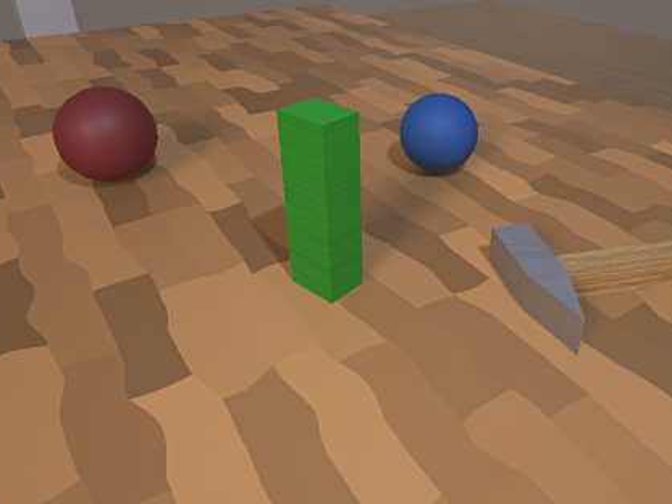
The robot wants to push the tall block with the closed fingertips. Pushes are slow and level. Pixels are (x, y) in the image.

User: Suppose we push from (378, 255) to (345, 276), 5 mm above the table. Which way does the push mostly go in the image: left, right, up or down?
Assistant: left

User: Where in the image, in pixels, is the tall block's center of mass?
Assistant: (323, 203)

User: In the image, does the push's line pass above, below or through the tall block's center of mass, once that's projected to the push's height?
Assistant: Below it

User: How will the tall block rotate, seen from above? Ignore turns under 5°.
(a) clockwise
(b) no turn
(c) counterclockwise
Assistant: a
